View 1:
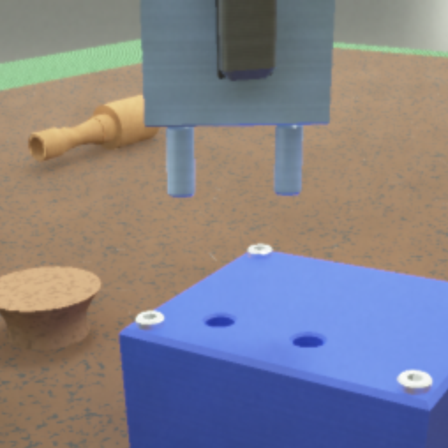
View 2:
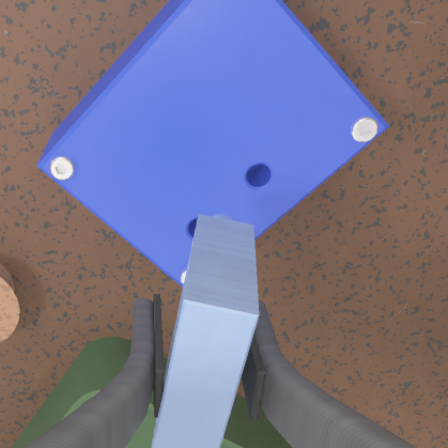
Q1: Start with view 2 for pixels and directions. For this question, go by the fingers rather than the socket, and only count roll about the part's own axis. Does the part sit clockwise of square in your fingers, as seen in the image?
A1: Yes
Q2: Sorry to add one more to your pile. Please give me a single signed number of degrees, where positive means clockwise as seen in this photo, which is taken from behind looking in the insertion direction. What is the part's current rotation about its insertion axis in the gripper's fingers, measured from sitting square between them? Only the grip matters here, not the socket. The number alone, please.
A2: 8
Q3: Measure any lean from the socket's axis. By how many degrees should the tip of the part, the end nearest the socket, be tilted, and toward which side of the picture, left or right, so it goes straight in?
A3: 7° to the left
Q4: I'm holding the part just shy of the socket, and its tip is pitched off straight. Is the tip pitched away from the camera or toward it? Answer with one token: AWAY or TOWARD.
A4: AWAY
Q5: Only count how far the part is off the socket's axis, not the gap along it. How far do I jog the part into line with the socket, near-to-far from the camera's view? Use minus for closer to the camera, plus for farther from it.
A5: -1.8 mm
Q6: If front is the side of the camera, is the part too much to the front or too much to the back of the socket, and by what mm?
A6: Too much to the back, 1.8 mm.
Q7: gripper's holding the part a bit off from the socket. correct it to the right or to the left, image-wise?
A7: to the right
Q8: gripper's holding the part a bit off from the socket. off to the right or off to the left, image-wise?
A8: to the left
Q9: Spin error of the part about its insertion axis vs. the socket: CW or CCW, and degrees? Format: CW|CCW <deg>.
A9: CCW 35
